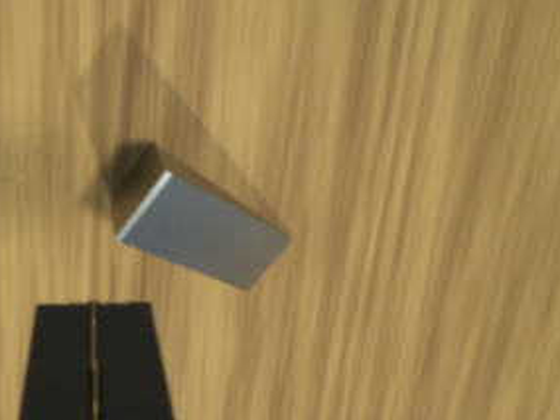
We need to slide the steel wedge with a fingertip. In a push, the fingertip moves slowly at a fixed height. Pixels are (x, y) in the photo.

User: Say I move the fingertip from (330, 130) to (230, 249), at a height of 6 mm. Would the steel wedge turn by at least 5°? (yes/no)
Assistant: yes
